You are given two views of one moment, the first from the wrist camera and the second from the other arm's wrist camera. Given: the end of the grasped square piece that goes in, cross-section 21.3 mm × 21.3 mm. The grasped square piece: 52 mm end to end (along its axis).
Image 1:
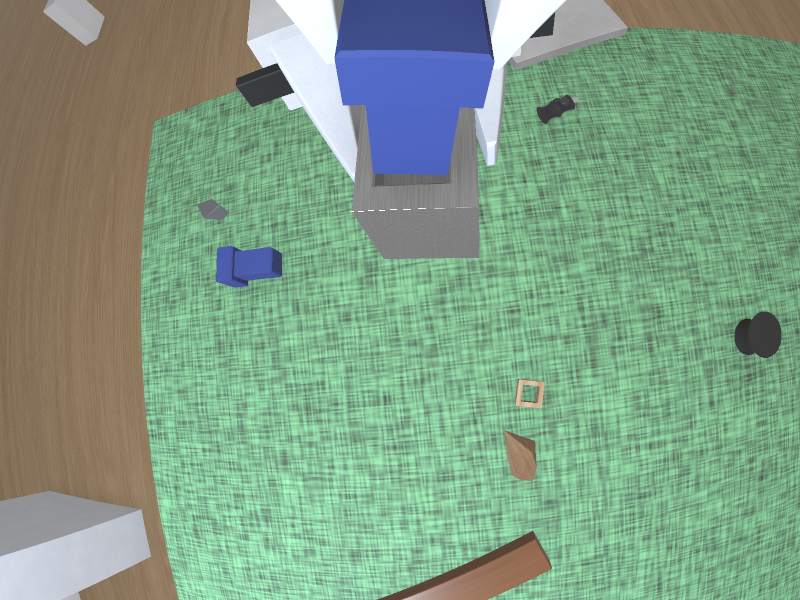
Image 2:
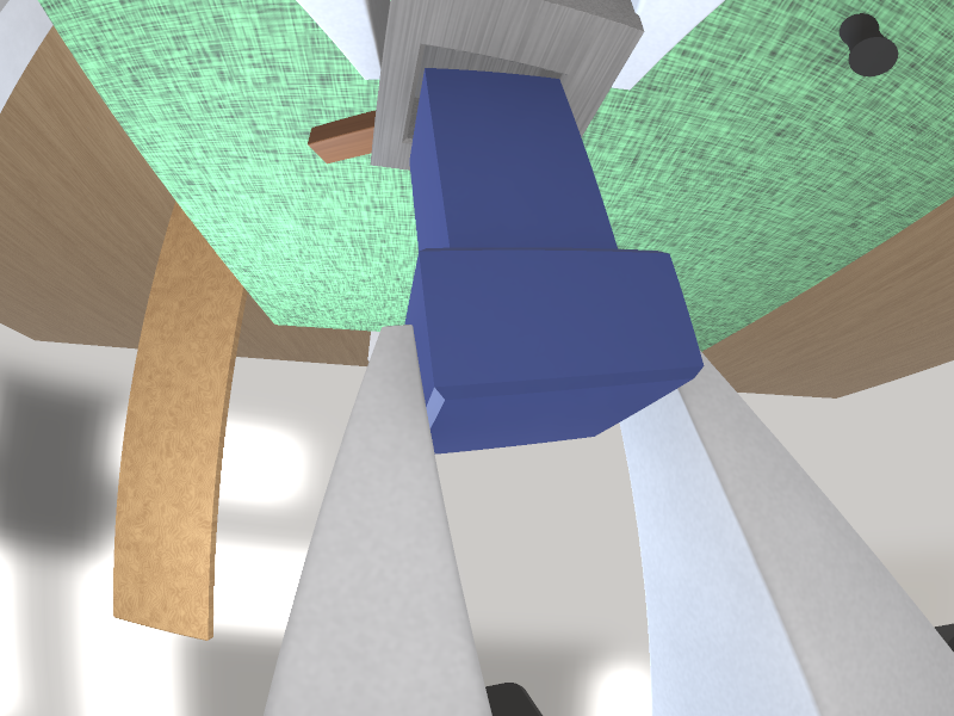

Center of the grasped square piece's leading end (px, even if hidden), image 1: (410, 146)
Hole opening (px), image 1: (411, 151)
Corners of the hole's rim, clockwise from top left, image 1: (378, 124), (448, 120), (448, 181), (373, 184)
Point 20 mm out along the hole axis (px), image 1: (400, 111)
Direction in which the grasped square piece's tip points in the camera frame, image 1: [0.01, 0.25, 0.97]
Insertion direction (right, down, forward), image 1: [0.18, 0.21, 0.96]
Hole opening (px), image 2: (478, 109)
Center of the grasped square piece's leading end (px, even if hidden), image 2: (478, 115)
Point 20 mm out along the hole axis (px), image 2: (474, 199)
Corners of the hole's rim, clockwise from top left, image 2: (424, 47), (562, 76), (522, 160), (406, 140)
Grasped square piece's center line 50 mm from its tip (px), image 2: (536, 407)
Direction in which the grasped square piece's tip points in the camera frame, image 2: [-0.14, -0.93, 0.33]
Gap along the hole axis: 2.1 mm
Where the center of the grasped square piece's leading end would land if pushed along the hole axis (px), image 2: (479, 107)
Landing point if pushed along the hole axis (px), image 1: (412, 150)

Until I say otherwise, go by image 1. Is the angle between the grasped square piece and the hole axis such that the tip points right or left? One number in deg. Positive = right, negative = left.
-10

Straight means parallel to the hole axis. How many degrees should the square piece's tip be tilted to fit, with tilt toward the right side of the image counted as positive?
10°

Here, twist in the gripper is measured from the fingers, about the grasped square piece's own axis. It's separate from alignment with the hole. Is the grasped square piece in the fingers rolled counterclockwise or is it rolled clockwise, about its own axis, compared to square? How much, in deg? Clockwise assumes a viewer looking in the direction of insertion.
0°

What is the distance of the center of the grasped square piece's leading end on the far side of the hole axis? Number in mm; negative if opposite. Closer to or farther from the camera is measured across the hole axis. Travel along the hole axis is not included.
0.4

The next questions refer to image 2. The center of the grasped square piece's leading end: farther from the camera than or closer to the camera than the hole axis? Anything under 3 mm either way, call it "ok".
ok
